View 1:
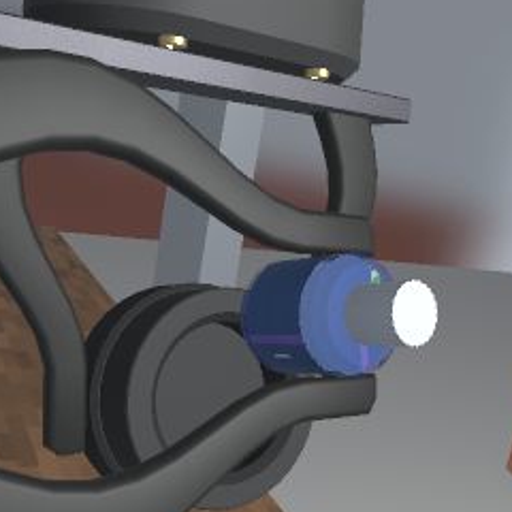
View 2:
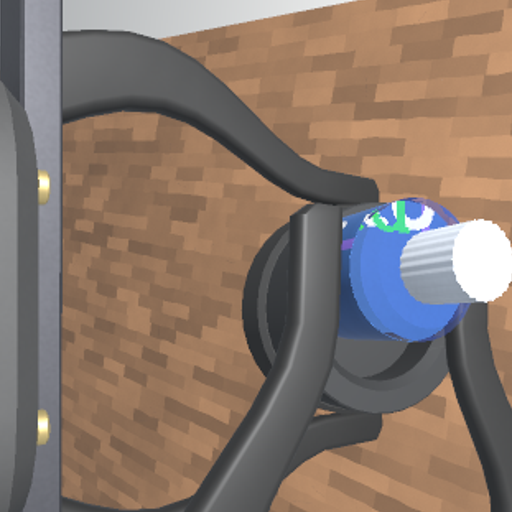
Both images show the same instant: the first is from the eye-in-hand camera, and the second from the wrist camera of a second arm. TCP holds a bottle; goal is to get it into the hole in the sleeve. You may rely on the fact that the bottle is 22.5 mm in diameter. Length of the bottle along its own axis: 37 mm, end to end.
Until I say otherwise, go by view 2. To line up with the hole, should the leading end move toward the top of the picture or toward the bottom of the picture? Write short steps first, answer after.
Leading end at [347, 279], hole at [386, 307]
Gap along the axis ≈ 12.0 mm
Pushed straight in, it lands at [318, 283]
Its miss has a component of 29.4 px toward the top of the picture
Scale that way ≈ 4.68 px/mm
Offset = 29.4 / 4.68 = 6.3 mm
Answer: down

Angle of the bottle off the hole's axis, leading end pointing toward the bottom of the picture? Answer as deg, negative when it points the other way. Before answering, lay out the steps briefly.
Leading end at [347, 279]
30 mm back along its center line: [450, 265]
If it were straight, that would be at [450, 267]
The difference has a component of 2.4 px toward the top of the picture
At about 6.84 px/mm, that's 2.4 / 6.84 = 0.4 mm
Its tail end leans asin(0.4 / 30) = 1° that way, so its leading end points toward the bottom of the picture
Answer: 1

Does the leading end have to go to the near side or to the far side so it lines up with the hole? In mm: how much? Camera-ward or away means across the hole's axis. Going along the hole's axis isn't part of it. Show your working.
View 2: leading end at [347, 279], hole at [386, 307]
View 1: leading end at [281, 316], hole at [230, 398]
Let g be the gap along the axis, d the offset away from view 2's camera, and s the offset downward in view 2
s ≈ -6.3 mm
In view 2 it looks -7.1 mm out along the axis: 0.56 g + 0.83 d + 0.04 s = -7.1
In view 1 it looks -17.5 mm across the axis (down is positive): 0.96 d + 0.28 s = -17.5
Solving: g = 12.1 mm, d = -16.4 mm
Answer: far side, 16.4 mm

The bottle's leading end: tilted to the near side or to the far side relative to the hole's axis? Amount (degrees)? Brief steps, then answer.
Leading end at [347, 279]
30 mm back along its center line: [450, 265]
If it were straight, that would be at [450, 267]
The difference has a component of 0.2 px to the far side
At about 5.27 px/mm, that's 0.2 / 5.27 = 0.0 mm
Its tail end leans asin(0.0 / 30) = 0° that way
Answer: 0°
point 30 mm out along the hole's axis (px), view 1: [322, 408]
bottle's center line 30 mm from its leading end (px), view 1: [385, 314]
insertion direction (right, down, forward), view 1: [-0.68, 0.01, 0.73]
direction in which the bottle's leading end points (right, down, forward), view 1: [-0.69, 0.01, 0.73]
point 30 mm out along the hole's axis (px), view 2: [480, 304]
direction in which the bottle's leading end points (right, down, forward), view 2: [-0.54, 0.04, 0.84]
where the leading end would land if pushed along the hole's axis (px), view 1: [247, 317]

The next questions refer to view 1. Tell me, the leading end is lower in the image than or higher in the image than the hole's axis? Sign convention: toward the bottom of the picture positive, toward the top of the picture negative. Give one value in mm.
-17.2

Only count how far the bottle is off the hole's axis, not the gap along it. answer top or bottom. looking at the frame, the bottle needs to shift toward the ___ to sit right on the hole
bottom
